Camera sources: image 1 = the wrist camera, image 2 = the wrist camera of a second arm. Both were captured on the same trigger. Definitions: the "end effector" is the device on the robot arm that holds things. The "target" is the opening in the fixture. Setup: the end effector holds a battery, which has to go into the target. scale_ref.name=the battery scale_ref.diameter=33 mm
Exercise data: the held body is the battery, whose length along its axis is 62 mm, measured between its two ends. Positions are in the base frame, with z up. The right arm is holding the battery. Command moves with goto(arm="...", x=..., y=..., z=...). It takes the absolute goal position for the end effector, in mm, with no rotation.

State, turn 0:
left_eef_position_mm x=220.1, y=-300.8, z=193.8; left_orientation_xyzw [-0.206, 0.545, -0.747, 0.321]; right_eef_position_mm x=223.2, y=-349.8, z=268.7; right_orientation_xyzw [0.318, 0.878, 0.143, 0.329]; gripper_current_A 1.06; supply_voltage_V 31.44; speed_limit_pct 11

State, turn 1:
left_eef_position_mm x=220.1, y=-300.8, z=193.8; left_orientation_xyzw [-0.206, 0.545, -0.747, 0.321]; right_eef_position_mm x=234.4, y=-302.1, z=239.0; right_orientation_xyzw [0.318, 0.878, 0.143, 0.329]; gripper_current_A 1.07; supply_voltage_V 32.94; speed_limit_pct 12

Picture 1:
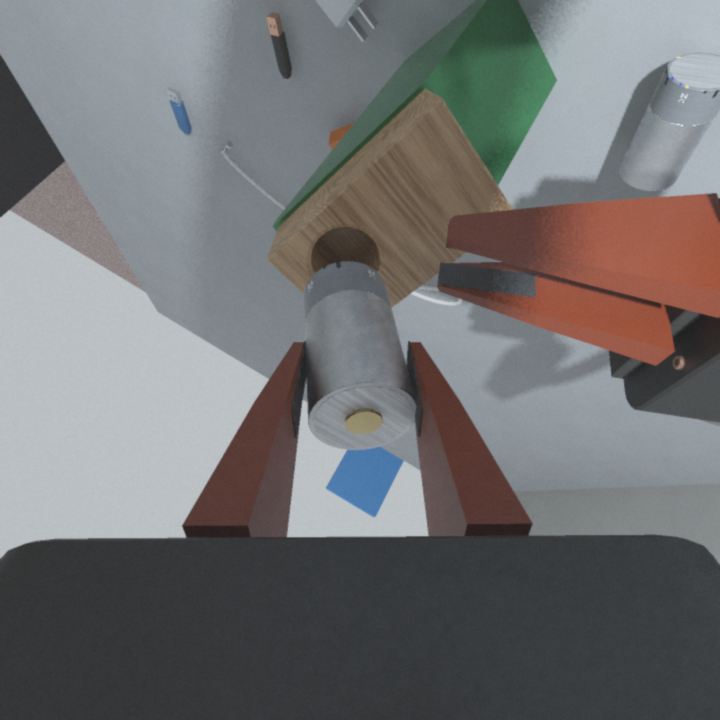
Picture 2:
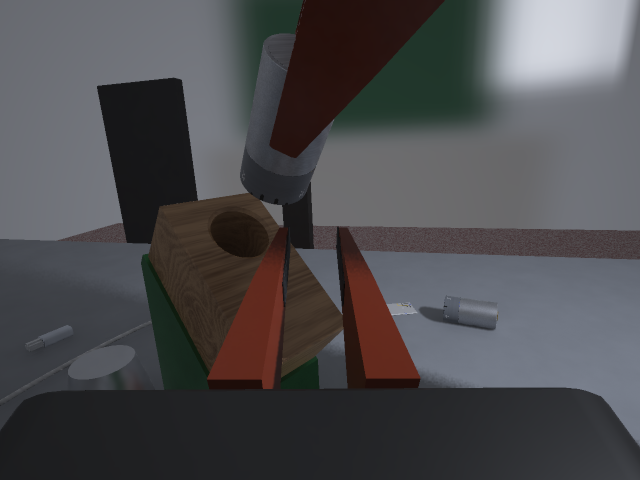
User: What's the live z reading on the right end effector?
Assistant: 239.0
